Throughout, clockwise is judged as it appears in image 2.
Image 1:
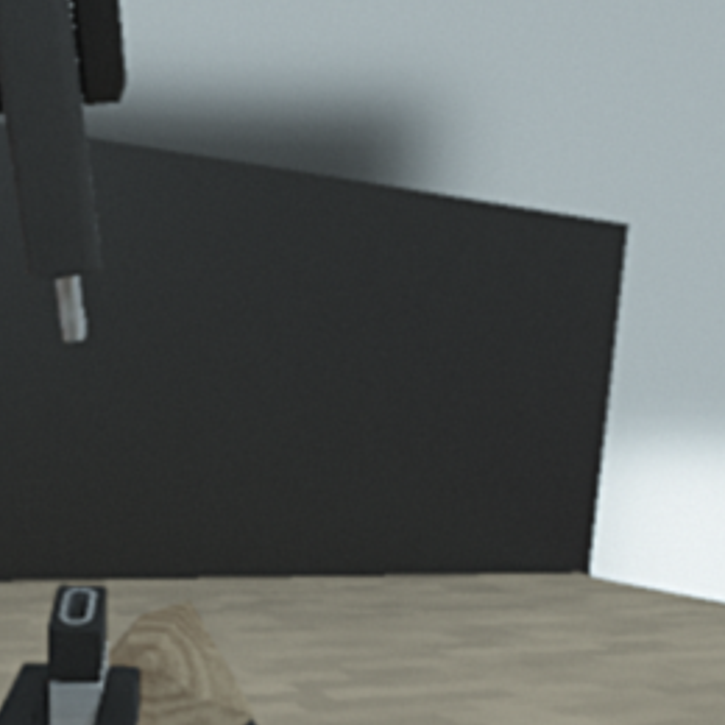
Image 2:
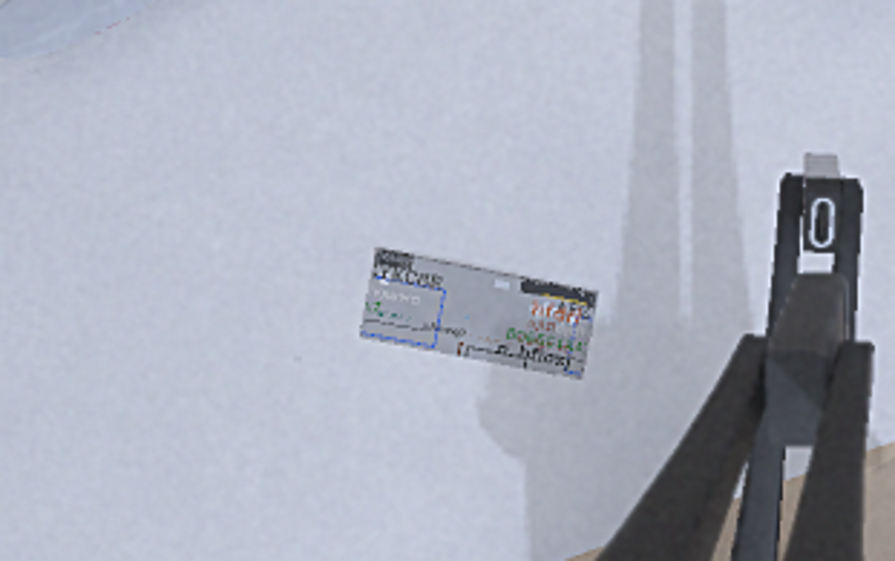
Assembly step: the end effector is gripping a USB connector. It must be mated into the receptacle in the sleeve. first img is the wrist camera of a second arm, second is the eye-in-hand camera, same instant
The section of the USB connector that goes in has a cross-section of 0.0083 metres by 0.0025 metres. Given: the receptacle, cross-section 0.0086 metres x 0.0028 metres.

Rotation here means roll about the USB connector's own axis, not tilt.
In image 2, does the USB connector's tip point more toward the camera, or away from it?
away
